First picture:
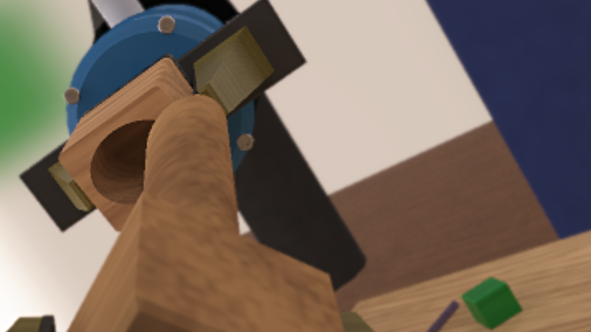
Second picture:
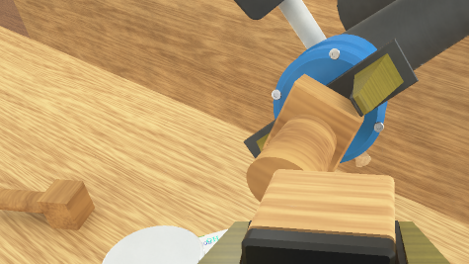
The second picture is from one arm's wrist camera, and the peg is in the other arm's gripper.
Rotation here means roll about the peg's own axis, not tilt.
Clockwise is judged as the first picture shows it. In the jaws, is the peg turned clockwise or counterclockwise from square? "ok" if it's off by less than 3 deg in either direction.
clockwise
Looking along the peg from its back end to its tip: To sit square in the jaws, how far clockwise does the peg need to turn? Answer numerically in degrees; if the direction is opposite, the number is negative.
-28
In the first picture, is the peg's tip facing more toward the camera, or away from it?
away
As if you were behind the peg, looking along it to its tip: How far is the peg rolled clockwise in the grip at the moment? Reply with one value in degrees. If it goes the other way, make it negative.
+28
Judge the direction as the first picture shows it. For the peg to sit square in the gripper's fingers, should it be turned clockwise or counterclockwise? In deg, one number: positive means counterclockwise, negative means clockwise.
+28
